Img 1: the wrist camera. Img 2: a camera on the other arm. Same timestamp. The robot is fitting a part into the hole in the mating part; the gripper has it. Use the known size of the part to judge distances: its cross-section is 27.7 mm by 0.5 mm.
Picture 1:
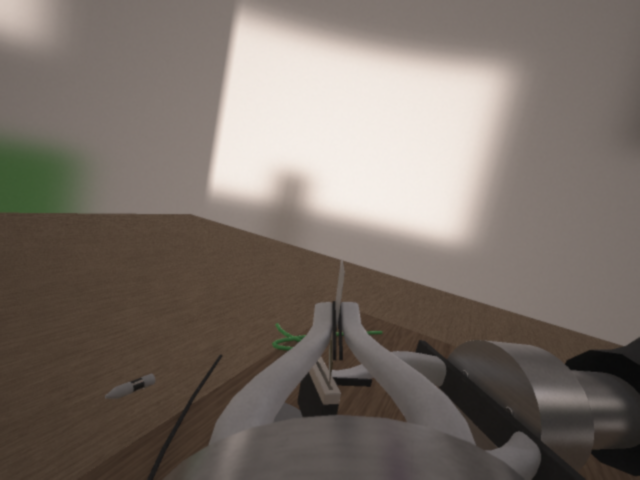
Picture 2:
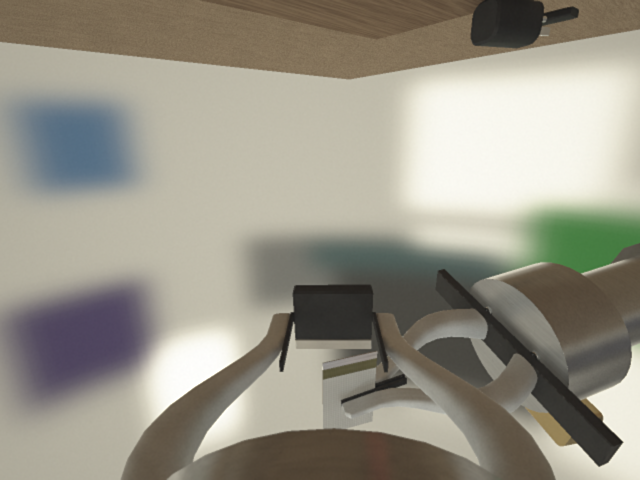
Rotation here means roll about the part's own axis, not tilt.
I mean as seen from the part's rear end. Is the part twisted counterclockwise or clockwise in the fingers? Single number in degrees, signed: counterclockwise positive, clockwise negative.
1
